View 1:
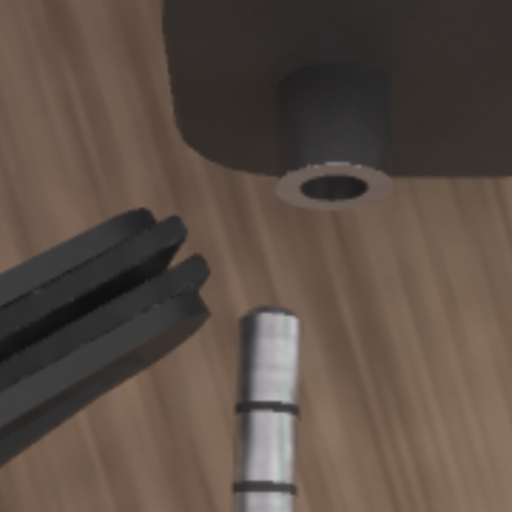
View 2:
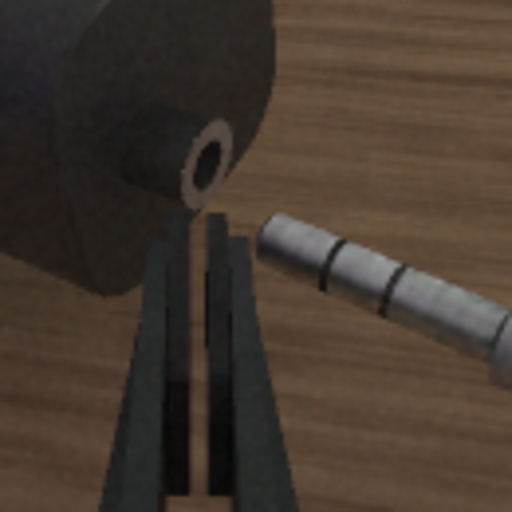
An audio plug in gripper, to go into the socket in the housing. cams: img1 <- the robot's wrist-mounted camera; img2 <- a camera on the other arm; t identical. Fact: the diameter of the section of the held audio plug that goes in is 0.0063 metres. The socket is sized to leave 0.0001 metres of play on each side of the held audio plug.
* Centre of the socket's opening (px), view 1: (334, 187)
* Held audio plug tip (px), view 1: (270, 312)
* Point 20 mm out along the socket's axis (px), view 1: (333, 401)
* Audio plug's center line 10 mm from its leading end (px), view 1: (266, 417)
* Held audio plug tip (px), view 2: (264, 236)
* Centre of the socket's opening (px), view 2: (207, 165)
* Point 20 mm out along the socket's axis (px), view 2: (356, 219)
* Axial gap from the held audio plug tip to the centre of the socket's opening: 11.3 mm
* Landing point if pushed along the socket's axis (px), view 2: (182, 204)
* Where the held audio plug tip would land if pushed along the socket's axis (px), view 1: (270, 192)
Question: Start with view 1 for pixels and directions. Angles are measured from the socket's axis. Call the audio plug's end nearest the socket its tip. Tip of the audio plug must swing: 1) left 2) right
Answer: 1
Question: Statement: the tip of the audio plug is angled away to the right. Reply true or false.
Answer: true
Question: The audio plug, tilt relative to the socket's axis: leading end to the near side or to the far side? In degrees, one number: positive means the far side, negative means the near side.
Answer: -1
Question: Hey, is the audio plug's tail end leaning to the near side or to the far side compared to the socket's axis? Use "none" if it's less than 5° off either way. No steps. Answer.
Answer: none
